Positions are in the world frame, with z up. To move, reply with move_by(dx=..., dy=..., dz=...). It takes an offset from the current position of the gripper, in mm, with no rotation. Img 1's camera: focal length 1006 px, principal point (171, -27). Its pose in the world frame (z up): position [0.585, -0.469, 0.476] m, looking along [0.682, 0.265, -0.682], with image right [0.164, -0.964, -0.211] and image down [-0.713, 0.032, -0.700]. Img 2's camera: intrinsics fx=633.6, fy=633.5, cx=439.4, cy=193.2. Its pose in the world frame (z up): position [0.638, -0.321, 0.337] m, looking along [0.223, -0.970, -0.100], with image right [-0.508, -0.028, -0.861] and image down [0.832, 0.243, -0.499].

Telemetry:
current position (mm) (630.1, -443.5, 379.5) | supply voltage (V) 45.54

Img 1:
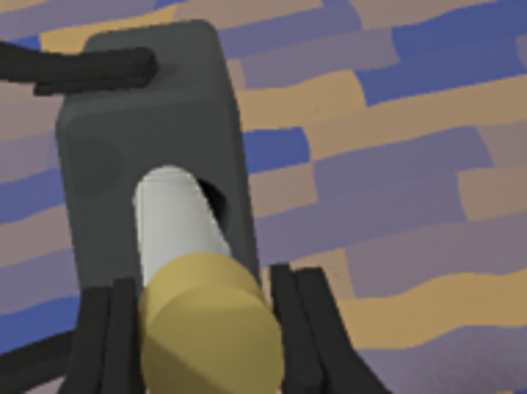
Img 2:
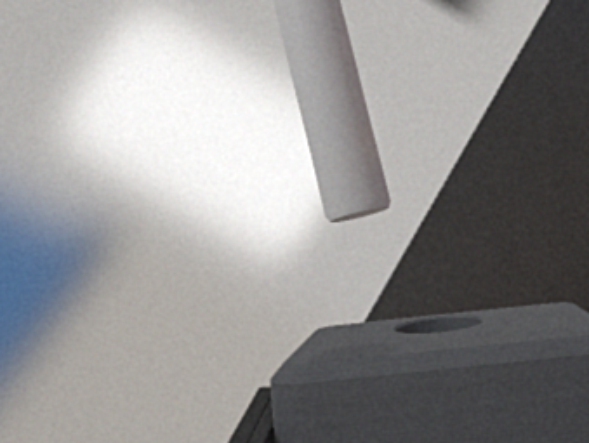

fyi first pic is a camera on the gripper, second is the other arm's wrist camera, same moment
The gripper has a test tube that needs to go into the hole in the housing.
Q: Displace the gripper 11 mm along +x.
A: move_by(dx=11.0, dy=0.0, dz=0.0)
